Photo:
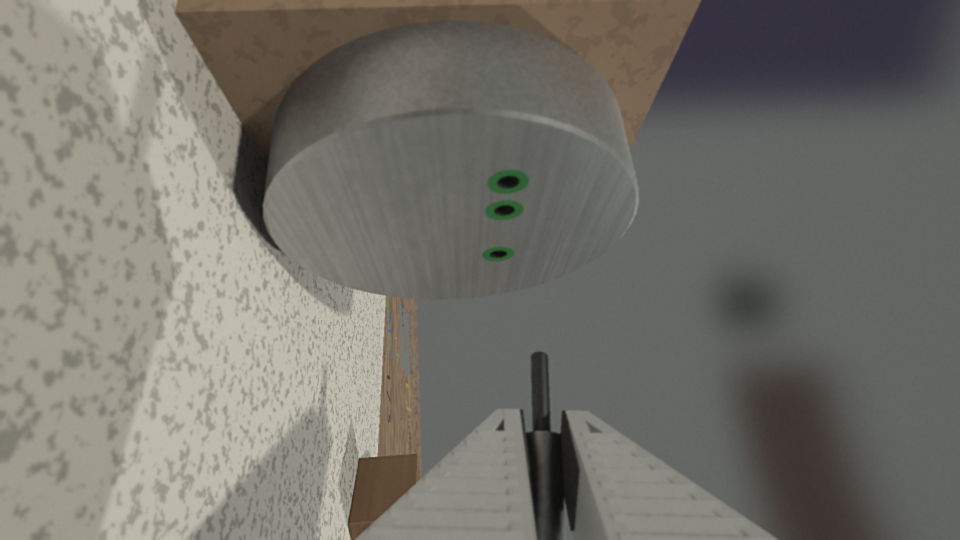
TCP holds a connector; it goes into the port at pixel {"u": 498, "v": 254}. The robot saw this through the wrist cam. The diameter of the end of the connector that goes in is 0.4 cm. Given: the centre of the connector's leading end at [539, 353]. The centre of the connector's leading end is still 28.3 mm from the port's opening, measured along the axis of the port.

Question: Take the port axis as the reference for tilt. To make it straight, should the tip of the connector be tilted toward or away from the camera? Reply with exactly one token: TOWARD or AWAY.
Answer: TOWARD
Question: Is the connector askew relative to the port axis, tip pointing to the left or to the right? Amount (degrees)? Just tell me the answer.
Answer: 5.1° right
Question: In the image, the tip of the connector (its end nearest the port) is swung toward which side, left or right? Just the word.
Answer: right
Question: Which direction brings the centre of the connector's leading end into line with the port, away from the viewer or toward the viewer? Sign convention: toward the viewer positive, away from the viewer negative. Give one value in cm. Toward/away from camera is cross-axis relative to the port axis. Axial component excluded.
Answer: -0.40
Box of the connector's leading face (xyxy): [533, 351, 545, 355]
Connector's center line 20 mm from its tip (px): [542, 444]
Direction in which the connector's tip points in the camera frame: [0.03, -0.89, 0.46]
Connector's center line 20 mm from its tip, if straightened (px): [550, 444]
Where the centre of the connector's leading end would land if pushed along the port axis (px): [525, 244]
